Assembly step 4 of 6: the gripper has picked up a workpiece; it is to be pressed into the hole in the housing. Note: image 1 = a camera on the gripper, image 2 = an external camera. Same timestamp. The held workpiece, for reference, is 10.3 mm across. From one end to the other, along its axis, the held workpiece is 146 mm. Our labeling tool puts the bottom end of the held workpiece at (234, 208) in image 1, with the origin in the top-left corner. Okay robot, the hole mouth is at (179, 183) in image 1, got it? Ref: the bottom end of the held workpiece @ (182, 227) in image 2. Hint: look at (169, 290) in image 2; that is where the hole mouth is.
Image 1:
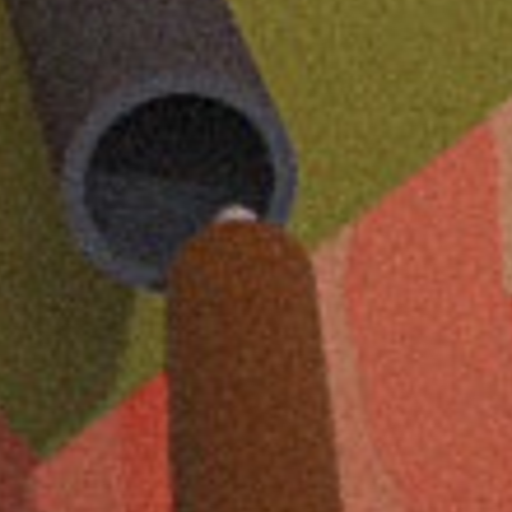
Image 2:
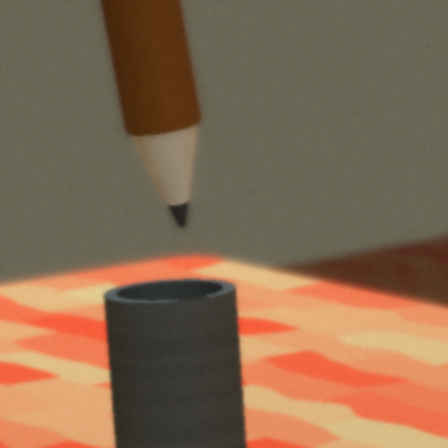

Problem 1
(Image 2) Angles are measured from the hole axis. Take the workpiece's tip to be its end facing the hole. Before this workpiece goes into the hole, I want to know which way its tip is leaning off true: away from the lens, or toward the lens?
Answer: Away from the lens

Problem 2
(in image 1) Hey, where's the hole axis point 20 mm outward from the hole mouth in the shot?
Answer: (220, 292)

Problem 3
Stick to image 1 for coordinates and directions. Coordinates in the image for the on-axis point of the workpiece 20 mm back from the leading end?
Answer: (243, 327)

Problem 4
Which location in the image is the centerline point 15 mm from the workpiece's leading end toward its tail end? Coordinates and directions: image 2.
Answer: (161, 116)

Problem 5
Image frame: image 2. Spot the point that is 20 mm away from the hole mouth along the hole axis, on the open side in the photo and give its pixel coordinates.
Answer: (158, 139)

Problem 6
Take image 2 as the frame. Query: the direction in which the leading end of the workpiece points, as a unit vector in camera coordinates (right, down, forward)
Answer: [0.16, 0.93, 0.34]

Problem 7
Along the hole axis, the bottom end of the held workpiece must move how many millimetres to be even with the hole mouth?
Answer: 8 mm

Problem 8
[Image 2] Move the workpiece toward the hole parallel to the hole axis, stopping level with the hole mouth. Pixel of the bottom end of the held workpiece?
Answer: (186, 286)

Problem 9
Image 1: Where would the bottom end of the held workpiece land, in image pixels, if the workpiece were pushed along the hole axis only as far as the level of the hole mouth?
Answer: (217, 167)

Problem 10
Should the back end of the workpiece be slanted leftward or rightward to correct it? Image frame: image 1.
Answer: It should be slanted rightward.

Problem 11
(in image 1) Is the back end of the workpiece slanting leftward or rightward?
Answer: It slants leftward.
